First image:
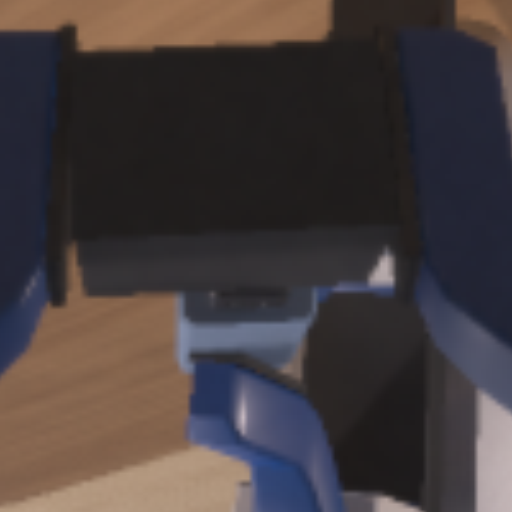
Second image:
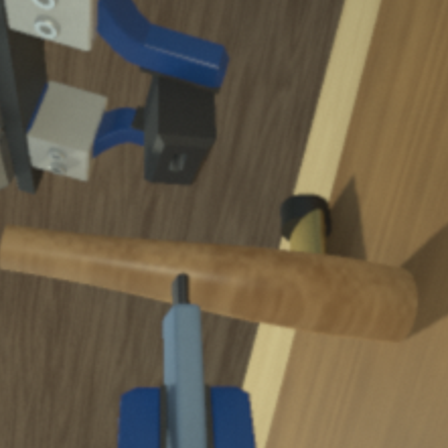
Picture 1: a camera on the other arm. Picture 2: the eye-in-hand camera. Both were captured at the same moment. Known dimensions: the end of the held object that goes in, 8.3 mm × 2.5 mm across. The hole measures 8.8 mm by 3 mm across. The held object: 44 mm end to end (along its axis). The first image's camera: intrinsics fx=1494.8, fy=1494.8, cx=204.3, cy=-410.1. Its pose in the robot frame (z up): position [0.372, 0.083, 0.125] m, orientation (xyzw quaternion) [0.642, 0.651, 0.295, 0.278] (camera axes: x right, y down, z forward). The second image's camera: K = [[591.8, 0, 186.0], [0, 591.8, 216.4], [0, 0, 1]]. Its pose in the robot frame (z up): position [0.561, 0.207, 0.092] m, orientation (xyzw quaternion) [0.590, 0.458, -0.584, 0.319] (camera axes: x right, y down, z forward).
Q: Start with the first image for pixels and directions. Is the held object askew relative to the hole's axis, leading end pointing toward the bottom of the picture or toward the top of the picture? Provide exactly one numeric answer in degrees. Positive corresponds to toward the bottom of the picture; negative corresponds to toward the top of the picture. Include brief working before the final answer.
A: Leading end at (251,283)
30 mm back along its center line: (238,330)
If it were straight, that would be at (238,335)
The difference has a component of 5.1 px toward the top of the picture
At about 9.71 px/mm, that's 5.1 / 9.71 = 0.5 mm
Its rear end leans asin(0.5 / 30) = 1° that way, so its leading end points toward the bottom of the picture
So: 1
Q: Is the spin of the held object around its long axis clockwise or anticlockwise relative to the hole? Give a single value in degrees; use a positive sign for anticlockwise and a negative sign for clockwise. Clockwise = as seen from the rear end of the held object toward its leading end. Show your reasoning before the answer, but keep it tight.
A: Across its leading end, its midline runs from (209,285) to (293,281)
Matched to the hole, that would run from (209,285) to (293,281)
So it's rolled about 0°
So: 0
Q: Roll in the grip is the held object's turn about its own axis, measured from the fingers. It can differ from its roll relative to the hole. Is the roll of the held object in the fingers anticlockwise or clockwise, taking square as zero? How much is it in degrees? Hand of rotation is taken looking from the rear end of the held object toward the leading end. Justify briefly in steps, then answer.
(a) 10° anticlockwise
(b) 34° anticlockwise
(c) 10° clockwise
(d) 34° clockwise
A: Across its leading end, its midline runs from (209,285) to (293,281)
Square in the fingers, that would run from (209,277) to (293,289)
So it's rolled about 10° clockwise
So: c
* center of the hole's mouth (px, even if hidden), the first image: (247,213)
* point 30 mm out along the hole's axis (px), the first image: (233,285)
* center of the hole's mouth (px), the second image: (178,162)
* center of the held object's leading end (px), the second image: (180,278)
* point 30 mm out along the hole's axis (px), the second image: (180,291)
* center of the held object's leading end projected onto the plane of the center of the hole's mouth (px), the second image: (178,158)
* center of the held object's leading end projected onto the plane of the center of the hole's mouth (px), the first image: (267,216)
